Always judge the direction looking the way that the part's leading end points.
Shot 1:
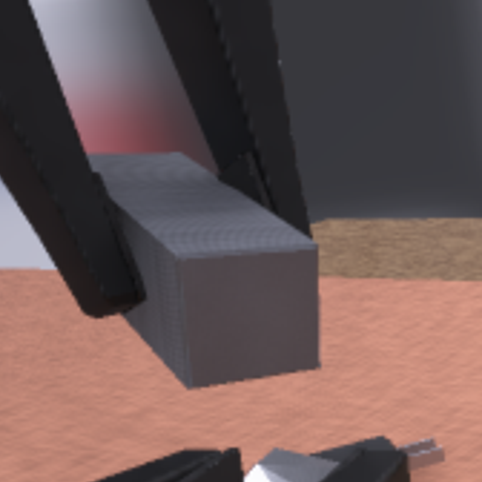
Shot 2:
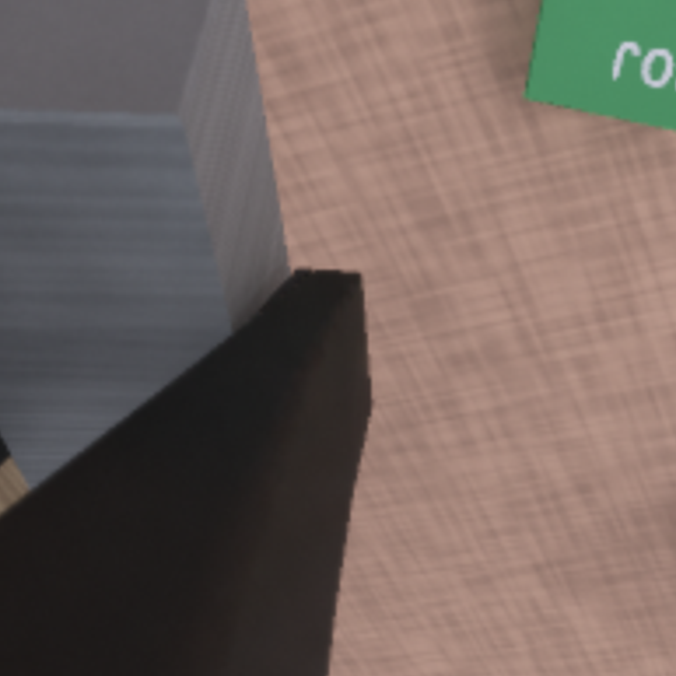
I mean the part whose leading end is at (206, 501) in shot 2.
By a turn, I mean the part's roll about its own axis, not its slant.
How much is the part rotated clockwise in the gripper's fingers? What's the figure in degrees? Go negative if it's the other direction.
-5
